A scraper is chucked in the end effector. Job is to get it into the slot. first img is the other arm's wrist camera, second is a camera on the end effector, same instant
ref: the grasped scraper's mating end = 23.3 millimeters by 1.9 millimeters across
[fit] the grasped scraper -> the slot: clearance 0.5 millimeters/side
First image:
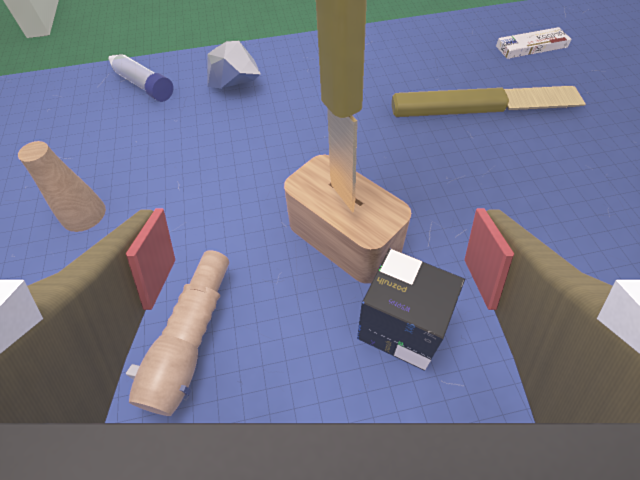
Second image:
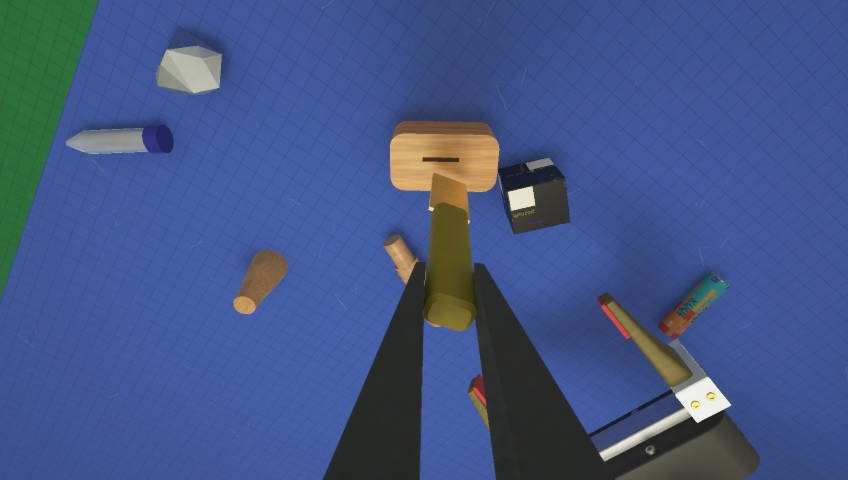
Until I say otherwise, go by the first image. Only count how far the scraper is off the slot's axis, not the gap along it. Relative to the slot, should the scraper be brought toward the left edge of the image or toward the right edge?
It should be brought toward the right edge.

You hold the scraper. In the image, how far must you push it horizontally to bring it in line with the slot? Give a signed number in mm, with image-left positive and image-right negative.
-2 mm

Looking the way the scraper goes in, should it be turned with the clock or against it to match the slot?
Against it

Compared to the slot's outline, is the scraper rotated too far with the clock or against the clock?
with

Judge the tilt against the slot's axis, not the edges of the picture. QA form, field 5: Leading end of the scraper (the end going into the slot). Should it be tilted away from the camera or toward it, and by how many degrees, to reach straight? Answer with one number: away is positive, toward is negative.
2°

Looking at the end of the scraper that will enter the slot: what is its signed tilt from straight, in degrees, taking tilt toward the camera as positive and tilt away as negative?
2°

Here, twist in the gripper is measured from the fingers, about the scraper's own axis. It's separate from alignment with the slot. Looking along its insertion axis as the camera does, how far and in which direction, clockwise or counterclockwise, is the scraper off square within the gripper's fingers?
It's 19° clockwise off square in the fingers.

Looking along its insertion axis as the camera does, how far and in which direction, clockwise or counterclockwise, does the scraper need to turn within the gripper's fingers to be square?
It needs to turn 19° counterclockwise in the fingers.

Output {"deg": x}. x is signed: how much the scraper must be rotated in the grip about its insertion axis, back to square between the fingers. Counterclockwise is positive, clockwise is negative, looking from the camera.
{"deg": 19}

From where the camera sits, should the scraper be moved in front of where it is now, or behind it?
behind

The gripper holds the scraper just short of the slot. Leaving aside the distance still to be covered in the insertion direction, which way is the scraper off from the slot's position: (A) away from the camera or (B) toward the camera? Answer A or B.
B

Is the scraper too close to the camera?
Yes.
